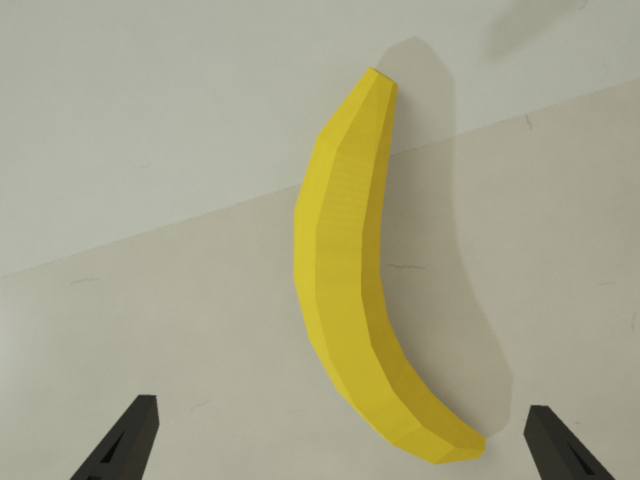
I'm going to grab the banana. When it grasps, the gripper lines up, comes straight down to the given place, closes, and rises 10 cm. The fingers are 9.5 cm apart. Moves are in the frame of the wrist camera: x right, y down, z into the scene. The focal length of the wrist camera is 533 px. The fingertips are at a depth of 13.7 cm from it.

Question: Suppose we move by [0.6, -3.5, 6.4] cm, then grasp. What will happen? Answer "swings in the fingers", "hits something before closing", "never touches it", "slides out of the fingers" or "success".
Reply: success

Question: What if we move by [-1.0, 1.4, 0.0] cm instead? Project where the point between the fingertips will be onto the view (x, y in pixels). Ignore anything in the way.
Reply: [304, 469]

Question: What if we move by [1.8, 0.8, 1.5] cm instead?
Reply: [405, 425]

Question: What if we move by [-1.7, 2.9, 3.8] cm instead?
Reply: [285, 466]

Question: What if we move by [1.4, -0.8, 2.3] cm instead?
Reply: [387, 363]

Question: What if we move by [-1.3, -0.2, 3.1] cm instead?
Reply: [297, 375]

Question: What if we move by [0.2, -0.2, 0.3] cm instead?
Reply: [349, 404]
